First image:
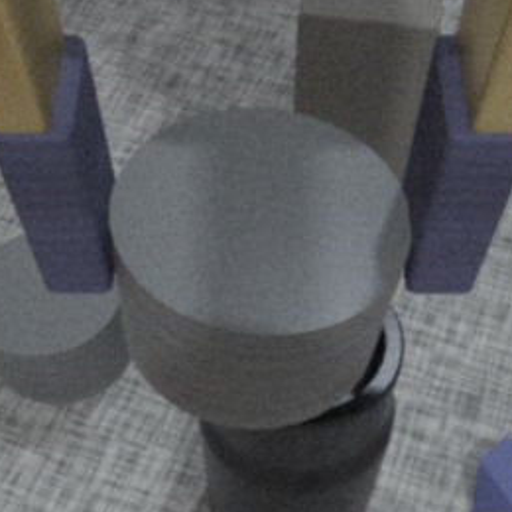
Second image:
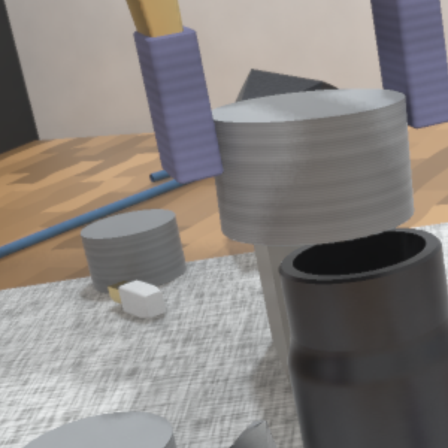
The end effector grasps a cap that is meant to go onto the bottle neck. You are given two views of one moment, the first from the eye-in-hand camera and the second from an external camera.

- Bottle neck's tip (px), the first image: (302, 337)
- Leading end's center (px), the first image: (250, 319)
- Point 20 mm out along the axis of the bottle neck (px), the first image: (308, 266)
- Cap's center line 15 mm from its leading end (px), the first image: (256, 260)
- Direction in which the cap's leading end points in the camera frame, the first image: [-0.07, 0.47, 0.88]
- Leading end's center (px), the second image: (318, 220)
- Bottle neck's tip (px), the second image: (359, 252)
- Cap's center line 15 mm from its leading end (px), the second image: (311, 153)
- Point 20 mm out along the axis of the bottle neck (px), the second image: (345, 167)
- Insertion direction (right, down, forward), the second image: [0.15, 0.92, 0.35]
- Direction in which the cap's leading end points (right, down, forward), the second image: [0.09, 0.94, 0.32]
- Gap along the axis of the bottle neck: 10.7 mm
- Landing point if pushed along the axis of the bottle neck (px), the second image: (326, 266)
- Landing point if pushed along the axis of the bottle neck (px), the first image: (250, 354)
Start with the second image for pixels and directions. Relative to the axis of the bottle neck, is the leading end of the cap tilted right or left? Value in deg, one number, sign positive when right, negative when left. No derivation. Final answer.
-4
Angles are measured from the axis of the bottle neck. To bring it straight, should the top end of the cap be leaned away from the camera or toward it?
Lean it 2 degrees toward the camera.
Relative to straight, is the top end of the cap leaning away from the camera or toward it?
It leans 2 degrees away from the camera.
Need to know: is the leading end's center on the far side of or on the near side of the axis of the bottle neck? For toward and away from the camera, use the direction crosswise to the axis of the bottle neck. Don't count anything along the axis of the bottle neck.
Near side
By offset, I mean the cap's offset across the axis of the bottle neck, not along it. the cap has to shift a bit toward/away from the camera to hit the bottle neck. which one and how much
away, 6.4 mm
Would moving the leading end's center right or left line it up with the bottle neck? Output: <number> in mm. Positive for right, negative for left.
7.9
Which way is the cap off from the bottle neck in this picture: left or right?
left
